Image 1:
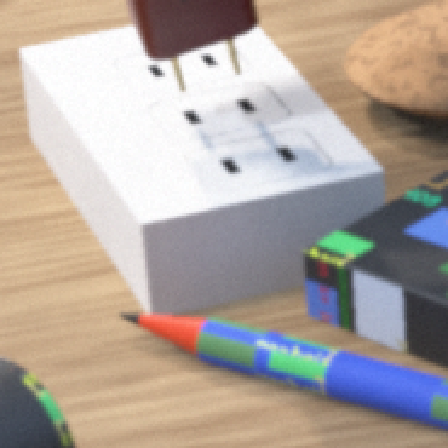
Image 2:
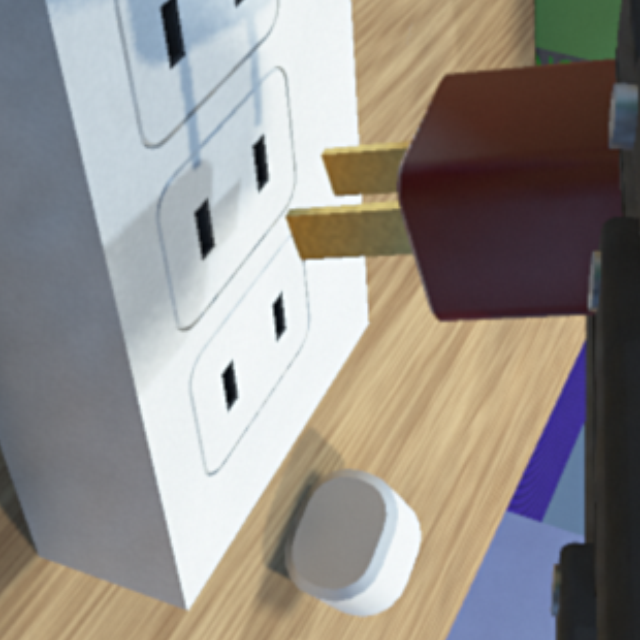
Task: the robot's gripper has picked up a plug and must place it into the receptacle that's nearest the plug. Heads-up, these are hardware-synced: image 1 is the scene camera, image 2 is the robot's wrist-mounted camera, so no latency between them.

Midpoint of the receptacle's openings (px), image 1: (219, 111)
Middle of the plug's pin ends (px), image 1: (207, 76)
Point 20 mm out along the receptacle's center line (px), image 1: (211, 27)
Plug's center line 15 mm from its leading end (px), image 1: (195, 24)
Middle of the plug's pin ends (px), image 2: (310, 202)
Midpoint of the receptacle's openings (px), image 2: (234, 195)
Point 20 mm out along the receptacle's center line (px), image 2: (389, 239)
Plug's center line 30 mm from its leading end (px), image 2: (557, 185)
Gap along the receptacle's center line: 9 mm
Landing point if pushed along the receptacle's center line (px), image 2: (242, 183)
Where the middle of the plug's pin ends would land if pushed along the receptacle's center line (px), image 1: (211, 113)
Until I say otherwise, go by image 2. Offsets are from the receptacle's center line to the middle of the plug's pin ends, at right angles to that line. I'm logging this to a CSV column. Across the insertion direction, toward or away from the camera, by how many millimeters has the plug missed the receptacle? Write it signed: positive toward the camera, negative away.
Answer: -1
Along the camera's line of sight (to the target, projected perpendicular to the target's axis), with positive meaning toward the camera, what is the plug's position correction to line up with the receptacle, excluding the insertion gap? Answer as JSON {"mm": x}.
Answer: {"mm": 1}
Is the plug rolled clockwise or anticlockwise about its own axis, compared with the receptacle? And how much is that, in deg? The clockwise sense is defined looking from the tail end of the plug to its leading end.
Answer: Clockwise, 4°
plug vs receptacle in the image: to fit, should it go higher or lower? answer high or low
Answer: low
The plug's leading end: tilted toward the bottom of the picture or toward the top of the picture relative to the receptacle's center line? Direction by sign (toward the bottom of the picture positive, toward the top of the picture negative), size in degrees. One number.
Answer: 18
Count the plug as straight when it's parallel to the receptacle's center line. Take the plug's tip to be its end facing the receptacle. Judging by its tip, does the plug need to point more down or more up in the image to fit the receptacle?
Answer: up
